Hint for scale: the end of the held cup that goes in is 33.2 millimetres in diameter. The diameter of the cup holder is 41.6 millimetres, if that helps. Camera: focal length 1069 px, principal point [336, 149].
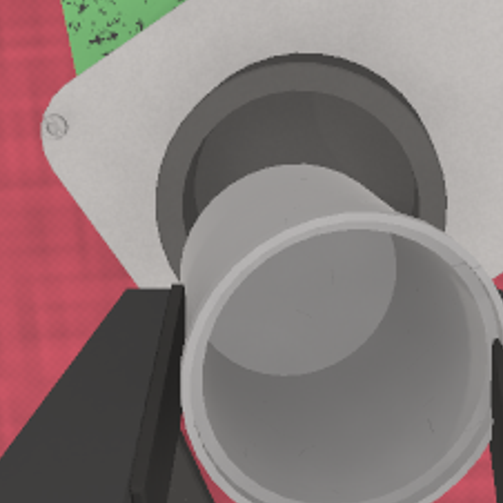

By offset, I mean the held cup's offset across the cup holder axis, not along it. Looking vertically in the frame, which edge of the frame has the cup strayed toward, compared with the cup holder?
The bottom edge

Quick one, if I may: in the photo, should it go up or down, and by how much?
Up, 2.8 mm

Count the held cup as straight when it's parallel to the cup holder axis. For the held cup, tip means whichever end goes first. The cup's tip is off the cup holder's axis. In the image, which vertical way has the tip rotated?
Up

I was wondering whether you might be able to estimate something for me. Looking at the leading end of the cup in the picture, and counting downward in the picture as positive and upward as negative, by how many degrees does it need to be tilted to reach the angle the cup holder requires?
+2°

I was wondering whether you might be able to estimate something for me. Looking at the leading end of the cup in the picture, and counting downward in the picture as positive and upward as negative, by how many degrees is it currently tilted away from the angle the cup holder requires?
-2°

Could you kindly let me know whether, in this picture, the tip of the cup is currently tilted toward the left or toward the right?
The tip is tilted toward the left.

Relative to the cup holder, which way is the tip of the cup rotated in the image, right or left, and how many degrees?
Left, 14 degrees
